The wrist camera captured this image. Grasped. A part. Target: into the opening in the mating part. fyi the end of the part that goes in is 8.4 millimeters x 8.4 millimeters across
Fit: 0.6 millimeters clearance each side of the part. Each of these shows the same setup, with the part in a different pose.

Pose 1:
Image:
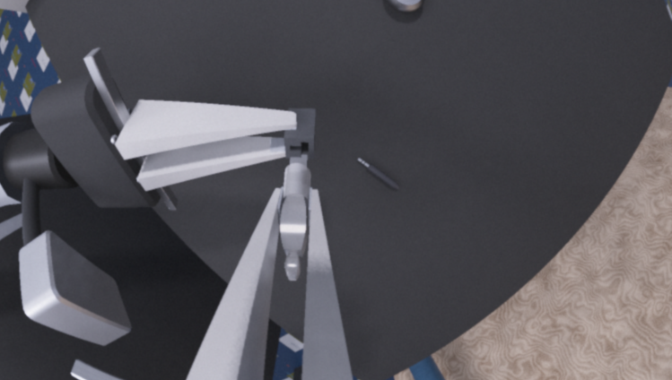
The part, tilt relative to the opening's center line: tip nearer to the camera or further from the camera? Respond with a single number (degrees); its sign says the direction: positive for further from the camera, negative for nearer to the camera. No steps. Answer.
-11
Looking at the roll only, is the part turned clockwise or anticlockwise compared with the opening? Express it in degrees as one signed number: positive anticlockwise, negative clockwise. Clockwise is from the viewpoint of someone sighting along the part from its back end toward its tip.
0
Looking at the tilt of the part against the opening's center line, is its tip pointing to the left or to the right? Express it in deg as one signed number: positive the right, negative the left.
-1
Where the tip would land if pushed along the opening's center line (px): [299, 148]

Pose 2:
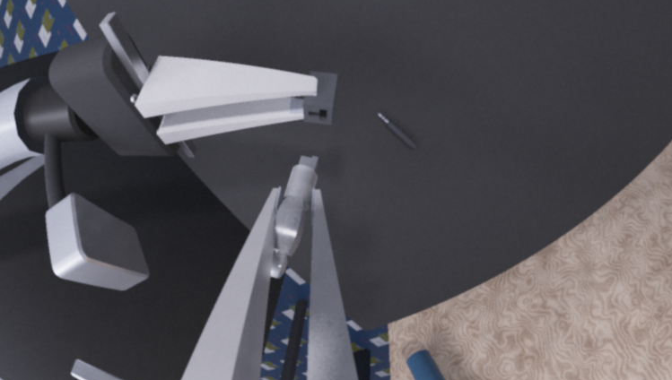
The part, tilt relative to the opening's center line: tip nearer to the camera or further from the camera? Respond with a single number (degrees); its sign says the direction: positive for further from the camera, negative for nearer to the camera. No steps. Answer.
-3
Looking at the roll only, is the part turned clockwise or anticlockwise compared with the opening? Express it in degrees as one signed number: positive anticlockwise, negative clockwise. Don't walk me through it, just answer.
0
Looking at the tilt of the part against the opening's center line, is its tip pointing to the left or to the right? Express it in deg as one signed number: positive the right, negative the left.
6
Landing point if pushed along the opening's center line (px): [316, 119]
